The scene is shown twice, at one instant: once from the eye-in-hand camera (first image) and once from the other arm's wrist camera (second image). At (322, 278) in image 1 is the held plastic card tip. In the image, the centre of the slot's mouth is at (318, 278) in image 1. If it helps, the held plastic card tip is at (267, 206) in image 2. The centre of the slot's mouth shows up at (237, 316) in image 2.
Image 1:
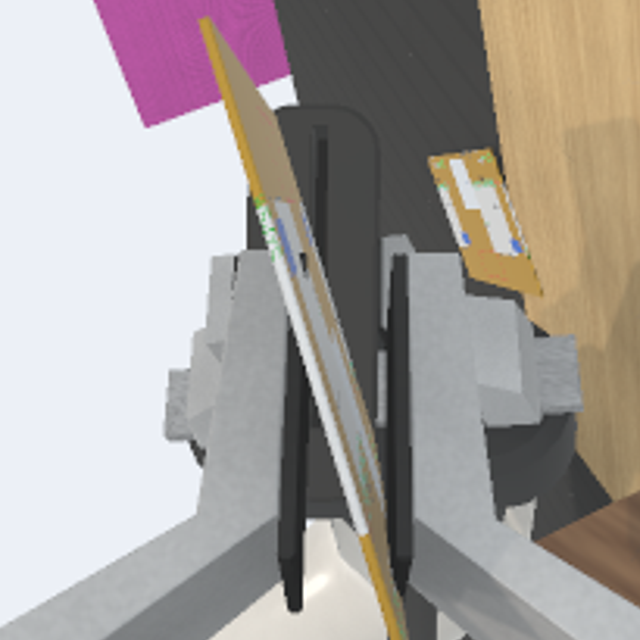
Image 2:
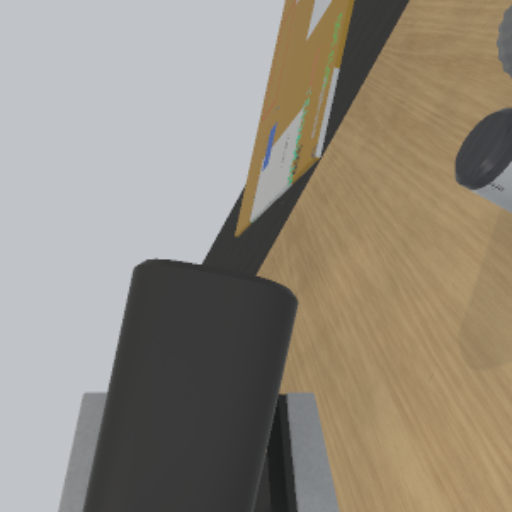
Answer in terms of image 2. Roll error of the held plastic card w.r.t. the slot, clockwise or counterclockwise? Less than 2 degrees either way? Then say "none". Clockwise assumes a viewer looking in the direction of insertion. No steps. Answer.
Counterclockwise

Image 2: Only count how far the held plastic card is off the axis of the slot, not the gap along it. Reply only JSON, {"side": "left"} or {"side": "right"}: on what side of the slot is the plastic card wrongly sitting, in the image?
{"side": "right"}

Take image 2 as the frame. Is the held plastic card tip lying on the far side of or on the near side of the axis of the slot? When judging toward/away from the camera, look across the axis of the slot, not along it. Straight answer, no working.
Far side

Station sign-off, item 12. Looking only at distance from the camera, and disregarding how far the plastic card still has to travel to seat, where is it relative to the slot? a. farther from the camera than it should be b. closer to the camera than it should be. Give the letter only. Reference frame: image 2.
a

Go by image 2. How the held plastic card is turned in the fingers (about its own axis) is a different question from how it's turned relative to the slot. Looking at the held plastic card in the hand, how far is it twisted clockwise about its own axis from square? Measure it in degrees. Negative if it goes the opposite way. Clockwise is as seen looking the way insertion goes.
-18
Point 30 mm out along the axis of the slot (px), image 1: (315, 291)
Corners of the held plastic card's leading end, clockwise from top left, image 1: (272, 126), (278, 124), (371, 428), (366, 429)
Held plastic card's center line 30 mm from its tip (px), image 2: (298, 63)
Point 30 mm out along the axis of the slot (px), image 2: (268, 172)
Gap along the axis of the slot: 23.7 mm
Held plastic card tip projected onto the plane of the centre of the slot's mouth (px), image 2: (243, 318)
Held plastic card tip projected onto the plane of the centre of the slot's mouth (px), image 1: (324, 269)
